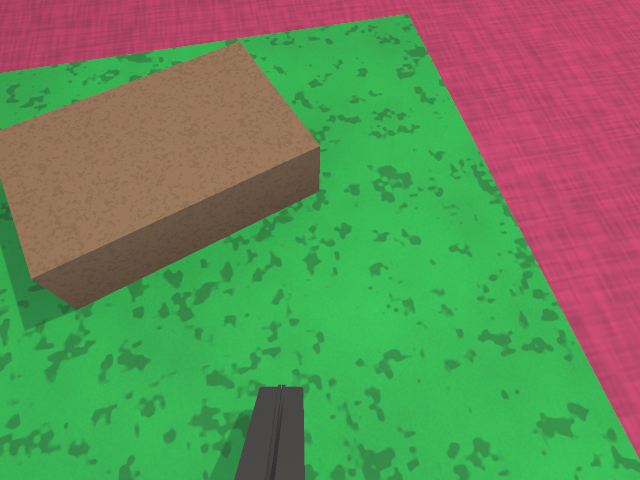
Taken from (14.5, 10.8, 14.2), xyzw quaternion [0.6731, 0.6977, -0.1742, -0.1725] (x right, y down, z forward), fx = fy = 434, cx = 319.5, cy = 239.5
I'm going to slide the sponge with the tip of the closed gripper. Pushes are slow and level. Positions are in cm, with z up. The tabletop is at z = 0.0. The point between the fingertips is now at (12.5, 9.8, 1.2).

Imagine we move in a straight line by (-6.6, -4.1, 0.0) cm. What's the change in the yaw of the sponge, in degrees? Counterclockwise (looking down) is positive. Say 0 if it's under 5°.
0
